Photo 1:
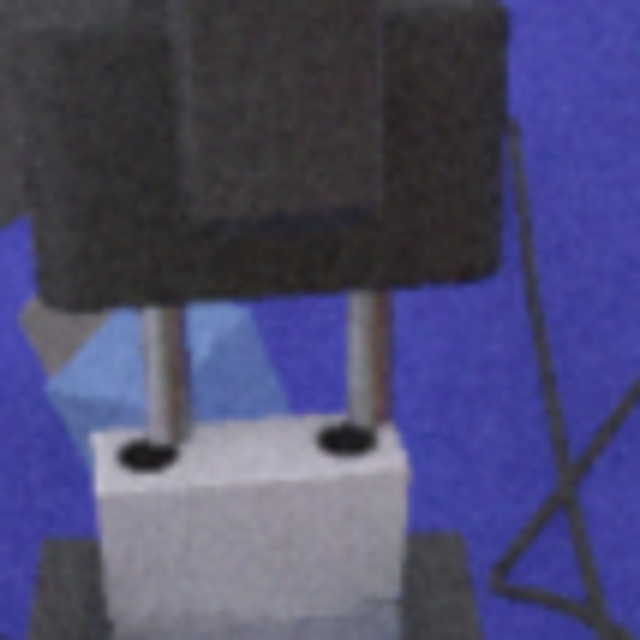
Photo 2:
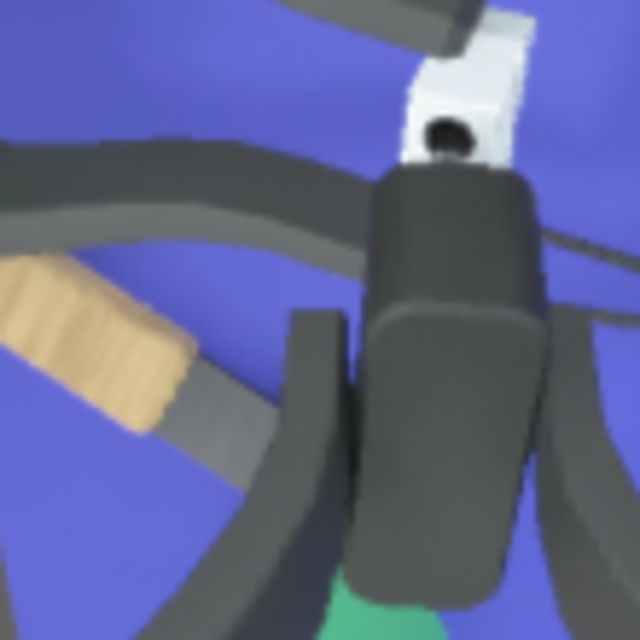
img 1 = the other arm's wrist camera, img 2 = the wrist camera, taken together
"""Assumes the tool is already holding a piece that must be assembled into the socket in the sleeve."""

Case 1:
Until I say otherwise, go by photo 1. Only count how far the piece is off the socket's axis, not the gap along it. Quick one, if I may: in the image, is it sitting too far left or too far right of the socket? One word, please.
right
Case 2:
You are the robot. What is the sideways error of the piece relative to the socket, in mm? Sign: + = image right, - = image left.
+2 mm
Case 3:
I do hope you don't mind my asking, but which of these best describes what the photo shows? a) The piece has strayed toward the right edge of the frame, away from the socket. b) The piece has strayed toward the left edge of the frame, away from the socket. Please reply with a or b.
a
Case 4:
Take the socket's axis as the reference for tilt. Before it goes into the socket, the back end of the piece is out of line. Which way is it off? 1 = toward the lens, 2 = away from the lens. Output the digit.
2
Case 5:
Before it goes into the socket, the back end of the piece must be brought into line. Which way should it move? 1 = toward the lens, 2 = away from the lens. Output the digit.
1
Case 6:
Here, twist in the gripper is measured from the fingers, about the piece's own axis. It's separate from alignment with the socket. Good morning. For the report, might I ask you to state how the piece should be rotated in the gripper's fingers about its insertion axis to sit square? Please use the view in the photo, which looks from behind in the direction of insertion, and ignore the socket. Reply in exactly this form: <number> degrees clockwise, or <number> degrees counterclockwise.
7 degrees counterclockwise
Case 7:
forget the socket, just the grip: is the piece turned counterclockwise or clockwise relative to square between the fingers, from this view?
clockwise
